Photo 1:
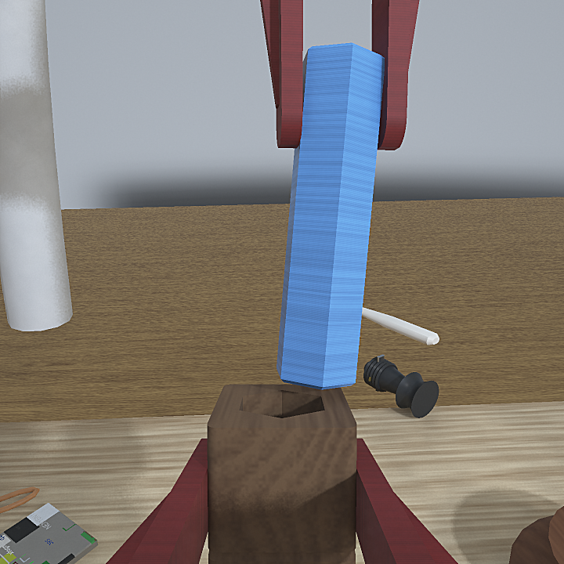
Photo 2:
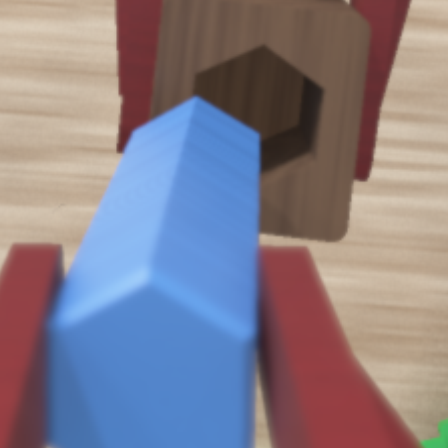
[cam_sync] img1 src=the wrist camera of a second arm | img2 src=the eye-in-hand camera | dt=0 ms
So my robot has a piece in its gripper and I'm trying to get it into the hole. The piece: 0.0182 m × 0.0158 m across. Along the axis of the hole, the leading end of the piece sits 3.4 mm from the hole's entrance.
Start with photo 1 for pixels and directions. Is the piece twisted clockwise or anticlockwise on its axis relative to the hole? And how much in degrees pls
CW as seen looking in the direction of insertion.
anticlockwise, 6°

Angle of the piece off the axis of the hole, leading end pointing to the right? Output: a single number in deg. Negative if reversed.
-5

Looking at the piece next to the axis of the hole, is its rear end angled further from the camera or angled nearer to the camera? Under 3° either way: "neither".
neither

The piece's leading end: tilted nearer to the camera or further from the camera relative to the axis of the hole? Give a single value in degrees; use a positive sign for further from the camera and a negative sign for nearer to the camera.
0

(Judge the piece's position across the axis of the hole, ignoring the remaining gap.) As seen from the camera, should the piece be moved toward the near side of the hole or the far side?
near

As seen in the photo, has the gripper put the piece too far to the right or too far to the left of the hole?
It has put it too far to the right.
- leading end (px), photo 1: (314, 378)
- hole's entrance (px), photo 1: (282, 402)
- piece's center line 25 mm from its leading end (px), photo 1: (324, 263)
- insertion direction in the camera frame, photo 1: [0.00, 1.00, 0.06]
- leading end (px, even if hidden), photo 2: (196, 167)
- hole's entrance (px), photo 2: (255, 118)
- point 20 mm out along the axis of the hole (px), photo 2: (268, 159)
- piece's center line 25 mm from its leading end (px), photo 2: (184, 224)
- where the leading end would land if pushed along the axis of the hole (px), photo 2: (196, 160)
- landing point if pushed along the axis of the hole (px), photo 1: (314, 394)

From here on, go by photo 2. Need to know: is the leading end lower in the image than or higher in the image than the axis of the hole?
lower

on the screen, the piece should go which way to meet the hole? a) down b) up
b

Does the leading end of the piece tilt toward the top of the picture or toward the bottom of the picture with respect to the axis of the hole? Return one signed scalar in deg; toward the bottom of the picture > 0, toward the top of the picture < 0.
1
